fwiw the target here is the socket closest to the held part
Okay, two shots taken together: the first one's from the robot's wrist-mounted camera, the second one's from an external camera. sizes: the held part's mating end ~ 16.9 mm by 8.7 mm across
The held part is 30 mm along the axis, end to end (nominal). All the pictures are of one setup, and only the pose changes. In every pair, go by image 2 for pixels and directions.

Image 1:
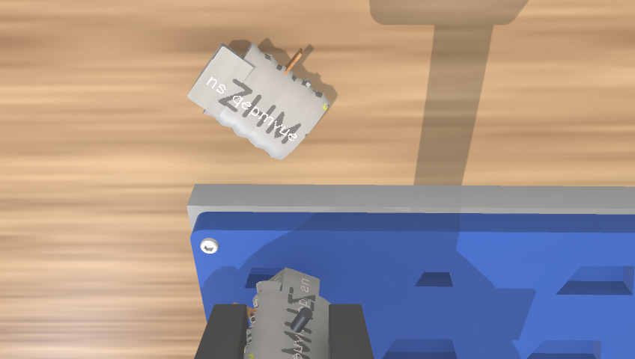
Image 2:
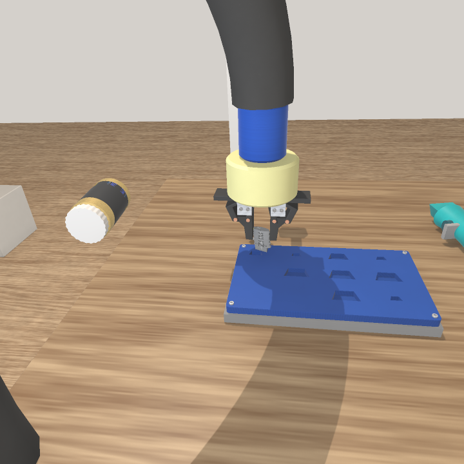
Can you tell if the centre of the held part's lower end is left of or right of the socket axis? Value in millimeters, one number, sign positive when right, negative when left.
+8.6
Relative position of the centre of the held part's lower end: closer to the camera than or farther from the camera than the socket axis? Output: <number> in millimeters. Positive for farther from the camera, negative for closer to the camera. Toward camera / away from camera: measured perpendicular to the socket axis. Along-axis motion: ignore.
+2.5
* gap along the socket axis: 4.2 mm

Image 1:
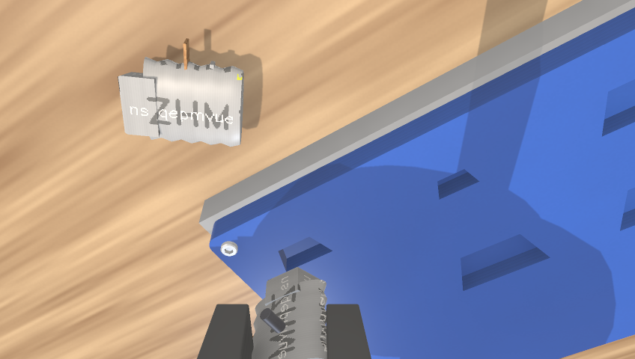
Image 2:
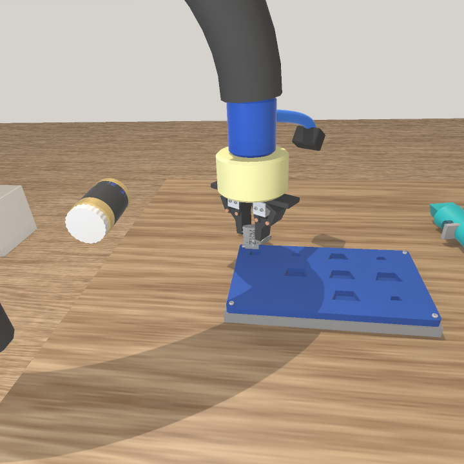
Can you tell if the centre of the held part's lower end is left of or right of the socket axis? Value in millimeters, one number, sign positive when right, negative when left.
-4.4
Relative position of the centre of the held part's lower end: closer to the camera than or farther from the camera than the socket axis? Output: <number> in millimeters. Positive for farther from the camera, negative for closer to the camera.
-0.3
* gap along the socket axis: 9.0 mm

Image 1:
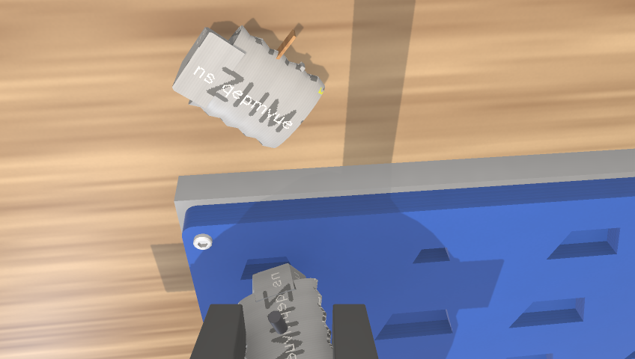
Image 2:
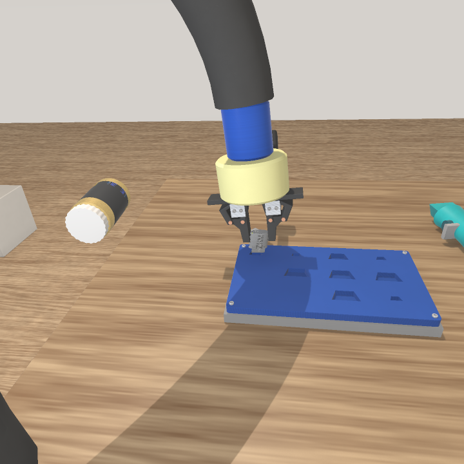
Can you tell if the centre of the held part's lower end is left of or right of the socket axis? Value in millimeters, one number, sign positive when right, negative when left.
+1.9
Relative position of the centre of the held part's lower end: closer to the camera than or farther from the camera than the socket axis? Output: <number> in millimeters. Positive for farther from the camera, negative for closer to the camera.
+0.3
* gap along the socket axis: 3.5 mm
